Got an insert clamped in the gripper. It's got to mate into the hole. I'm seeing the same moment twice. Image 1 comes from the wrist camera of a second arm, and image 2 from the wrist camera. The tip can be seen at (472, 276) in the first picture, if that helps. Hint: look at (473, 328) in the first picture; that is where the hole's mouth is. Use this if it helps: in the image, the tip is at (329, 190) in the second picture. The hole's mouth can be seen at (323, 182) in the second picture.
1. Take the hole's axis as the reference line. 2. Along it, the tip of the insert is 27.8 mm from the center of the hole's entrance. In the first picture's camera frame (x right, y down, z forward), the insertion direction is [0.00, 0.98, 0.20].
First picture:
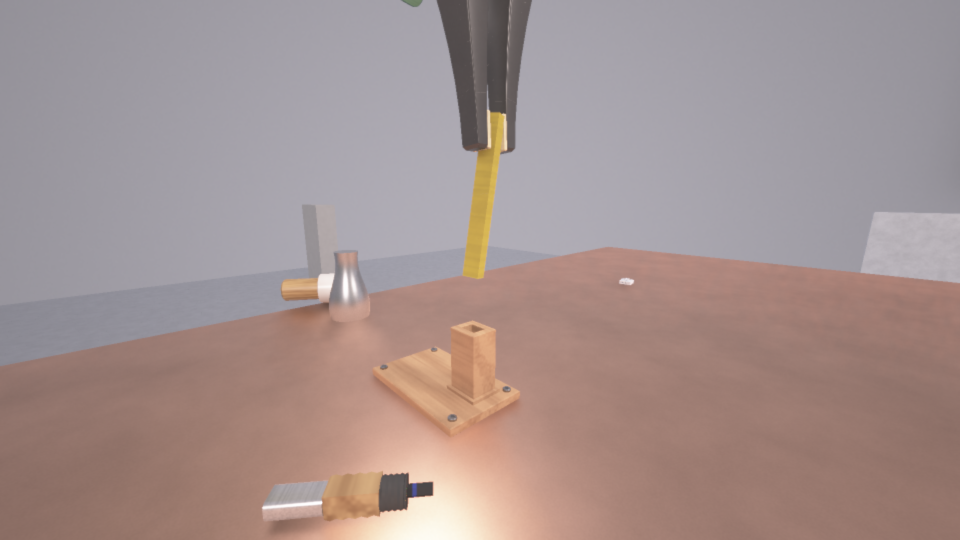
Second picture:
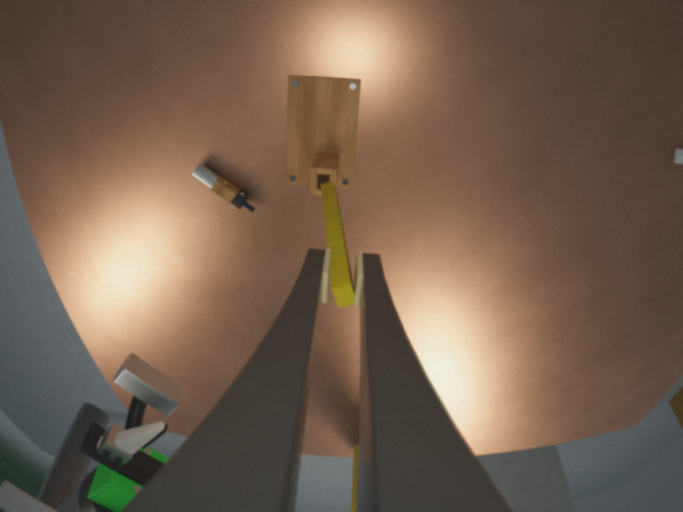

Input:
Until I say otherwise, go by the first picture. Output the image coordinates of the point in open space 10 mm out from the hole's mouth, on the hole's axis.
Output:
(473, 311)
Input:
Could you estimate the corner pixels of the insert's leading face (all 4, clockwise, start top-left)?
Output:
(462, 275), (468, 274), (483, 277), (477, 278)
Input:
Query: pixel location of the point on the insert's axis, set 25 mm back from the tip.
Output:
(478, 233)
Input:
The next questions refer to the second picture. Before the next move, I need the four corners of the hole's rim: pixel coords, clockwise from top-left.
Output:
(317, 173), (330, 174), (329, 190), (316, 189)
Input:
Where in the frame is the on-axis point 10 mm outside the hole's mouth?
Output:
(322, 187)
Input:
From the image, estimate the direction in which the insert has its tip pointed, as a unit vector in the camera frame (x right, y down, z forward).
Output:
[-0.07, -0.59, 0.80]
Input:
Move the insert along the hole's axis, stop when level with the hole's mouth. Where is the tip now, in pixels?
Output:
(332, 173)
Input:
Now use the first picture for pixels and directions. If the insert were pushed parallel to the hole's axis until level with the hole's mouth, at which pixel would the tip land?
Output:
(472, 322)
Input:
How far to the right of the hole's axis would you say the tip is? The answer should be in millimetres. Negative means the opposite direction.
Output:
-0.1
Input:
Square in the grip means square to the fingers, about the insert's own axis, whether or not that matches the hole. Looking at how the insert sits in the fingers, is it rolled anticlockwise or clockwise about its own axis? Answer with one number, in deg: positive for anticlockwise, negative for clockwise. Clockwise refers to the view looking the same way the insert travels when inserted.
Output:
+18
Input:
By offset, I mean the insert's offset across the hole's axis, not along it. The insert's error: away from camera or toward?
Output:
Away from the camera.
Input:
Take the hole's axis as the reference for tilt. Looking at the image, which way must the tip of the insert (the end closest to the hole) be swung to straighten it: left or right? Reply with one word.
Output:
right
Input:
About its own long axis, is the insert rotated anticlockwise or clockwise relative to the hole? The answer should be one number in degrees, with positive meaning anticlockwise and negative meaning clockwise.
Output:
+19
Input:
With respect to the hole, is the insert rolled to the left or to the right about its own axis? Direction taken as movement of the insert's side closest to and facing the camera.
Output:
Right
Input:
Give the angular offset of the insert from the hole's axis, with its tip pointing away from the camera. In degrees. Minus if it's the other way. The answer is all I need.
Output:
-3
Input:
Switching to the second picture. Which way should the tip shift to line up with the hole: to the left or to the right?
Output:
Left
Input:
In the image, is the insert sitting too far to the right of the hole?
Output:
Yes
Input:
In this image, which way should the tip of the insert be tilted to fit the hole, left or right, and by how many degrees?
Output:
Right, 8 degrees
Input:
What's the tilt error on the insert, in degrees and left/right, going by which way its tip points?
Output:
8° left
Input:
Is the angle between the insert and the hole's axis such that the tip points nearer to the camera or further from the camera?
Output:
Nearer
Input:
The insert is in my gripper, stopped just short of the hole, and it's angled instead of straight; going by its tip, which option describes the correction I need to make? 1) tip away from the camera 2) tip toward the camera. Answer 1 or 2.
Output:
1
